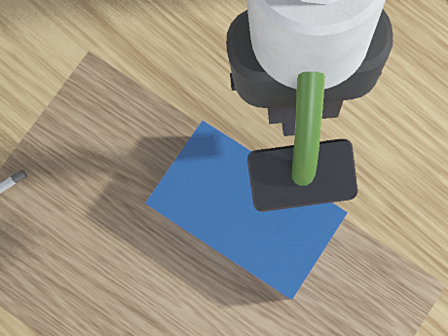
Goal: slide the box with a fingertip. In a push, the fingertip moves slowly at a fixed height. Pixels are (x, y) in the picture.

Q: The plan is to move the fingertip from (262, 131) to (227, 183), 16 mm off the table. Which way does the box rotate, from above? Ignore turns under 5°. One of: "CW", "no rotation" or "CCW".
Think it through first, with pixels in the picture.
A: In the picture, it goes mostly down.
The center of mass is at (247, 212).
The push's line passes left of the center of mass.
Pushing down, left of the center of mass, turns it counterclockwise.
Answer: CCW
